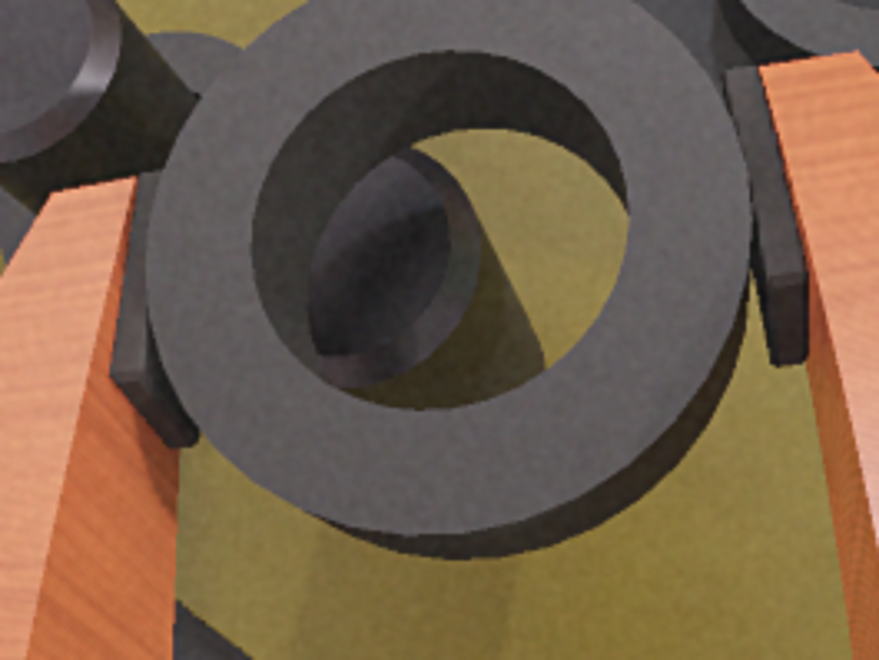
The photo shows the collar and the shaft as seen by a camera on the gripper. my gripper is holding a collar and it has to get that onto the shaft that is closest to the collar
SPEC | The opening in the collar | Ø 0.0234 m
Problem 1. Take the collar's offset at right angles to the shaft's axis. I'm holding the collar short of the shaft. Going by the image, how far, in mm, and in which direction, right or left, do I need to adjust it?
11.8 mm, left
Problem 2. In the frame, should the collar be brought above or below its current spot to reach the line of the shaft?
Above
